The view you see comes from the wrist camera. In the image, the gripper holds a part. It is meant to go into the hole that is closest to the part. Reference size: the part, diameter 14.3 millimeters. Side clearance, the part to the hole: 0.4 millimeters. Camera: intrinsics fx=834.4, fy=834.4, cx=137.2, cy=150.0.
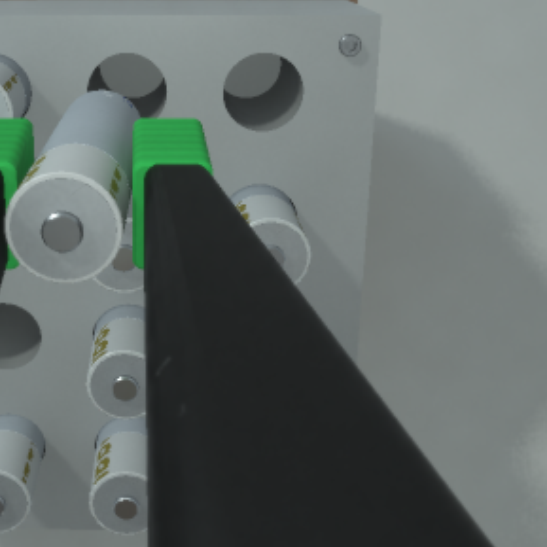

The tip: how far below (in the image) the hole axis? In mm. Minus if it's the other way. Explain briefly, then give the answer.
Tip at [102, 129], hole at [127, 92]
Gap along the axis ≈ 11.4 mm
Pushed straight in, it lands at [106, 115]
Its miss has a component of 22.7 px toward the bottom of the picture
Scale that way ≈ 5.17 px/mm
Offset = 22.7 / 5.17 = 4.4 mm
Answer: +4.4
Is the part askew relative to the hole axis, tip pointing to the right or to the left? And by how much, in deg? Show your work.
Tip at [102, 129]
50 mm back along its center line: [63, 229]
If it were straight, that would be at [72, 230]
The difference has a component of 9.9 px to the left
At about 8.37 px/mm, that's 9.9 / 8.37 = 1.2 mm
Its back end leans asin(1.2 / 50) = 1° that way, so its tip points to the right
Answer: 1° right
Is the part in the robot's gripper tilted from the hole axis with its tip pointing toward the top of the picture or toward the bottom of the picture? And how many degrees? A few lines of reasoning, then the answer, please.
Tip at [102, 129]
50 mm back along its center line: [63, 229]
If it were straight, that would be at [72, 230]
The difference has a component of 0.0 px toward the bottom of the picture
At about 7.88 px/mm, that's 0.0 / 7.88 = 0.0 mm
Its back end leans asin(0.0 / 50) = 0° that way
Answer: 0°
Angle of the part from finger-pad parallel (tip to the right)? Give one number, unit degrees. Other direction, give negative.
+3
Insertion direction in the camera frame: [0.03, -0.26, 0.96]
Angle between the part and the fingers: 5°
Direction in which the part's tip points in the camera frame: [0.05, -0.26, 0.96]
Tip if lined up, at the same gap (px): [124, 105]
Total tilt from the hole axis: 1°
